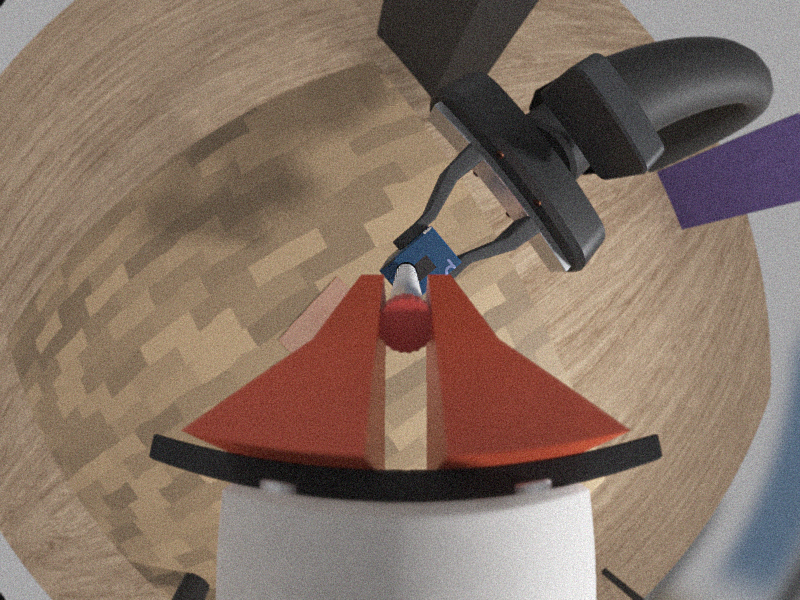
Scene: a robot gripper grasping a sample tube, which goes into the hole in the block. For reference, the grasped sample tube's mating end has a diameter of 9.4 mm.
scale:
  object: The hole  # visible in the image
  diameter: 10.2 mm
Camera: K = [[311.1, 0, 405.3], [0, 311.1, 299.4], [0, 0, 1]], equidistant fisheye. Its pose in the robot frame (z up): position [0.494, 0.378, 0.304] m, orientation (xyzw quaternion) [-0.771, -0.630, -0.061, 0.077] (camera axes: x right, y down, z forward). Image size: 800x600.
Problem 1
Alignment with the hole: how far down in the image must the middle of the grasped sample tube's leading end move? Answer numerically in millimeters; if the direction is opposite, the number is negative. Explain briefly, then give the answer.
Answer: Leading end at [405, 273], hole at [406, 272]
Gap along the axis ≈ 2.8 mm
Pushed straight in, it lands at [405, 272]
Its miss has a component of 0.2 px down in the image
Scale that way ≈ 2.11 px/mm
Offset = 0.2 / 2.11 = 0.1 mm
Answer: -0.1
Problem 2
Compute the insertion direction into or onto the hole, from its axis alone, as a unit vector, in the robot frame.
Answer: [-0.22, 0.23, -0.95]
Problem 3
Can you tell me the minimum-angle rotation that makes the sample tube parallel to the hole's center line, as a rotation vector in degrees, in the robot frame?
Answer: [0, 0, 0]
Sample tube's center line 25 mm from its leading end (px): [406, 282]
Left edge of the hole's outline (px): [395, 272]
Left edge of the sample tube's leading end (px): [396, 273]
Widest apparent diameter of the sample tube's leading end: 18 px
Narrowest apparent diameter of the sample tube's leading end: 18 px
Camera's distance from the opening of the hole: 14.6 cm
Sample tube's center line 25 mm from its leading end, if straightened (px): [406, 282]
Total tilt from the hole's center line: 0 degrees
